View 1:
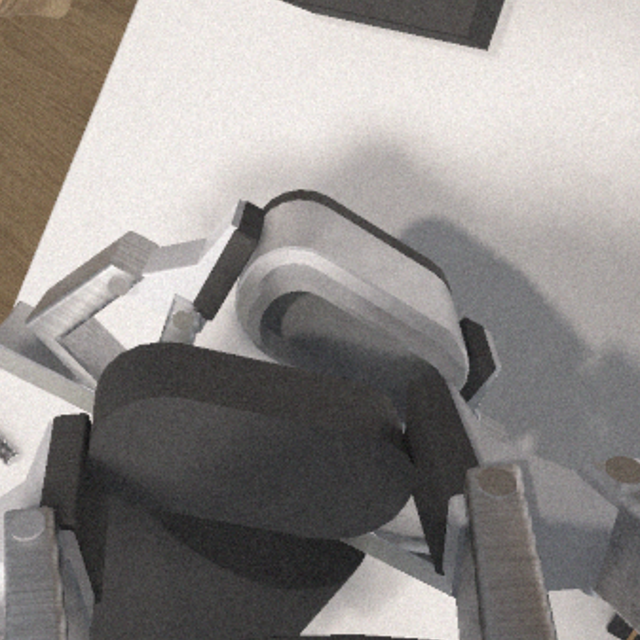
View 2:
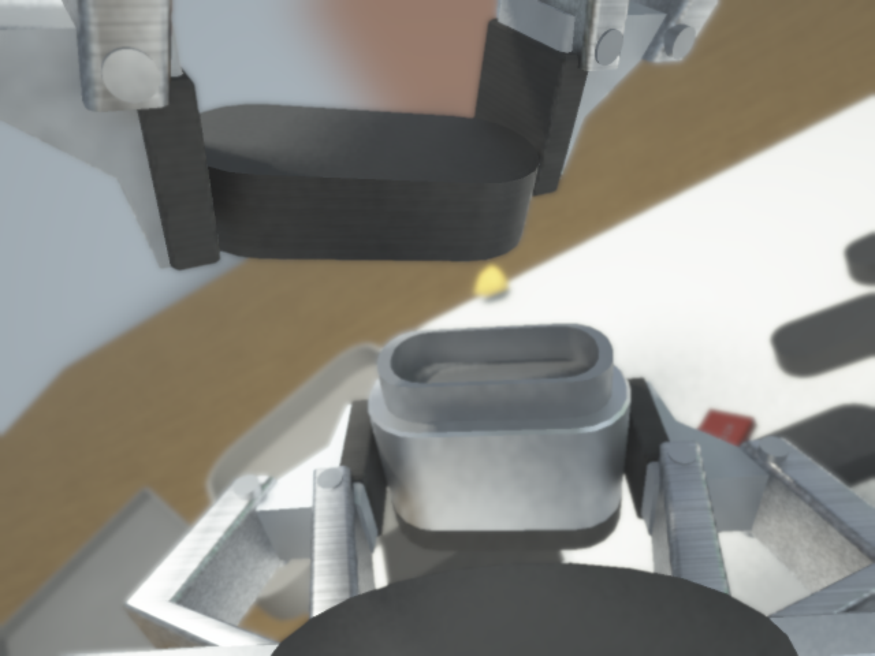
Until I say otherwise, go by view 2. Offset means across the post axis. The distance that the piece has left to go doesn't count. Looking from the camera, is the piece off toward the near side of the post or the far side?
Near side
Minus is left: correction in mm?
17.5 mm
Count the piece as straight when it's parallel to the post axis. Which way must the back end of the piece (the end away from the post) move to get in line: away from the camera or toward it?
Away from the camera
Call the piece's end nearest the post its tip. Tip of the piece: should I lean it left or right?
Right.
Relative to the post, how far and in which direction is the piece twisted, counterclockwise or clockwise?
It's twisted 13° counterclockwise.
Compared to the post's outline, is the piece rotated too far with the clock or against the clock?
against
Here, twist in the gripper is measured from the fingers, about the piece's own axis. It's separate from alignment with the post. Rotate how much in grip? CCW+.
+23°
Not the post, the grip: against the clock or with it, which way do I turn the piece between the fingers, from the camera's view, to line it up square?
against
